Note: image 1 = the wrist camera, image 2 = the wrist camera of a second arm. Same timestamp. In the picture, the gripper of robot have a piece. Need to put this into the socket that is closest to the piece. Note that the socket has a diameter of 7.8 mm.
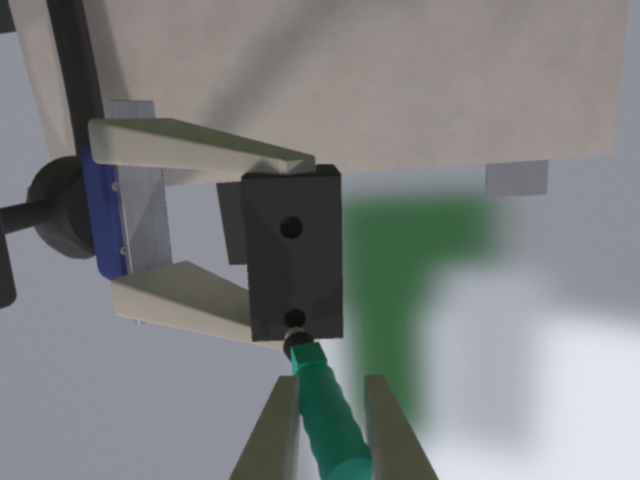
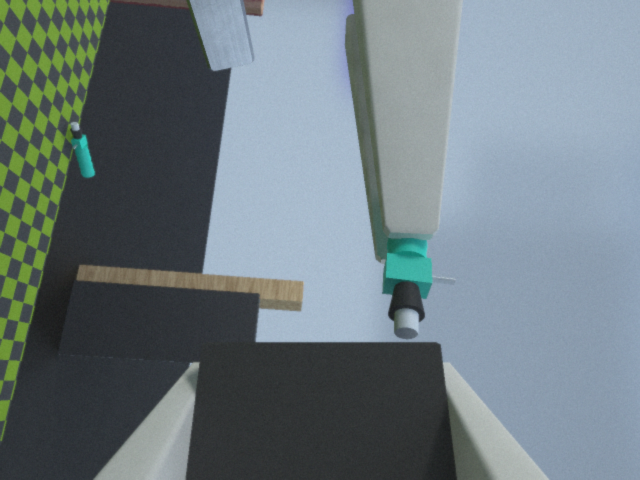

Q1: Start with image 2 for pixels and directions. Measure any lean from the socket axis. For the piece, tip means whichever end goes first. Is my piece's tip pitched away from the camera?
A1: No.

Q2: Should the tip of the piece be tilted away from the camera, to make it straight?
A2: Yes

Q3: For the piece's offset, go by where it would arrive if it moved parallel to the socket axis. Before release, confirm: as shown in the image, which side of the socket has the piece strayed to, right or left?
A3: Right

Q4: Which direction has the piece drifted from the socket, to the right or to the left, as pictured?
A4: It has drifted to the right.

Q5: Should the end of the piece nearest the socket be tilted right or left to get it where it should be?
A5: right

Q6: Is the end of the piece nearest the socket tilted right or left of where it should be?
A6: left
